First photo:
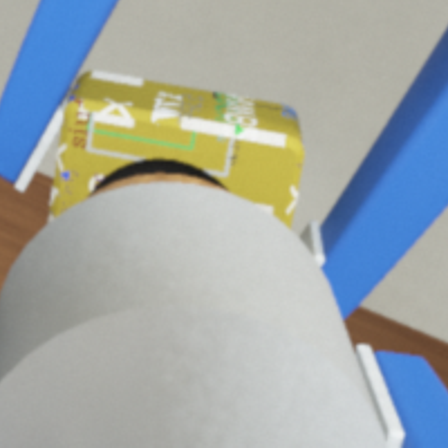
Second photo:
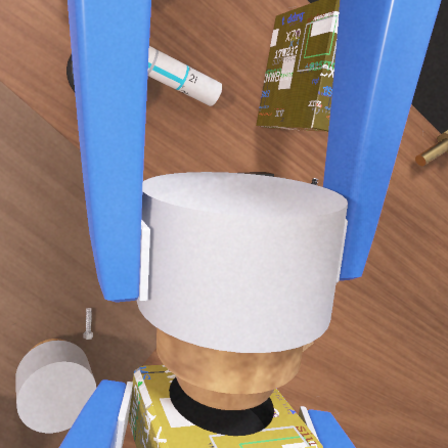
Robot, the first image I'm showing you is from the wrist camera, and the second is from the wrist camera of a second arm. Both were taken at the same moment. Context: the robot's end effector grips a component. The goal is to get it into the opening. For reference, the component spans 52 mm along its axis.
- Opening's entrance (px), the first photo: [162, 238]
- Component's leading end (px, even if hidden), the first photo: [160, 256]
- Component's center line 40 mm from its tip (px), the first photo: [170, 428]
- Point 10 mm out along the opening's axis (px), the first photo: [158, 269]
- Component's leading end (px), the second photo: [225, 377]
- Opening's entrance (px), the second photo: [221, 397]
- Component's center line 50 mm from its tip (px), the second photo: [240, 197]
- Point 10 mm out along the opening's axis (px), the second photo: [227, 364]
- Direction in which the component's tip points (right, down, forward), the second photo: [-0.05, 0.97, 0.24]
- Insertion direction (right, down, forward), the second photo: [-0.15, 0.97, 0.21]
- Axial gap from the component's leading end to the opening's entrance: 6.2 mm
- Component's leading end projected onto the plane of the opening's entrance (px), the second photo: [221, 397]
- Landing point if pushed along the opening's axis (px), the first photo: [162, 238]

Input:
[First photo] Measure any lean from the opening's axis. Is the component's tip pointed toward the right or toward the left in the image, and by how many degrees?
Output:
Toward the left, 6°
